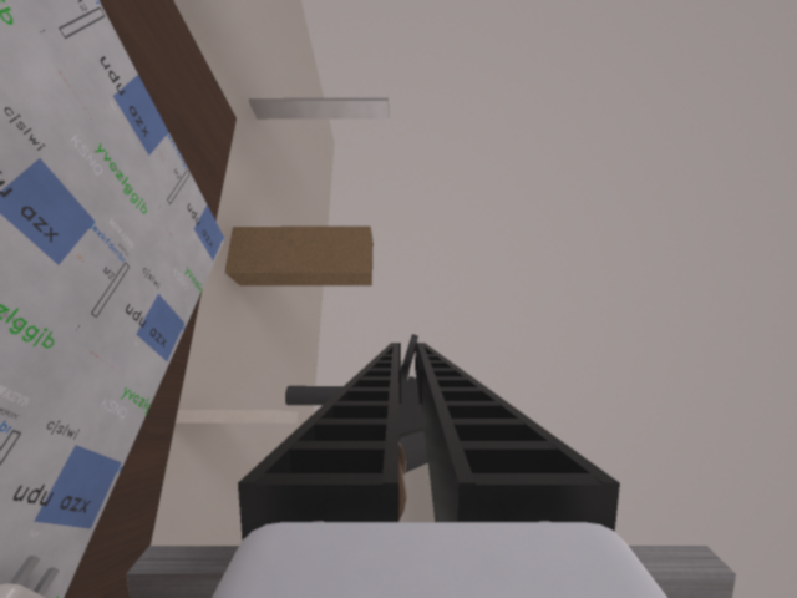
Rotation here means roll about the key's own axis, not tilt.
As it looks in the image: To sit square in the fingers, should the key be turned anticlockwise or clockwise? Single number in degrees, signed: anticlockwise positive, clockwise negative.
17.3

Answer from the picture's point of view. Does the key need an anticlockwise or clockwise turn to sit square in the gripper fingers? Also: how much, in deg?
Anticlockwise, 17.3°

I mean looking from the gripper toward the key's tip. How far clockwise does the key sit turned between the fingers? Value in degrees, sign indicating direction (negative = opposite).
17.3

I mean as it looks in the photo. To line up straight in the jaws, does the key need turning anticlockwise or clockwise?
Anticlockwise
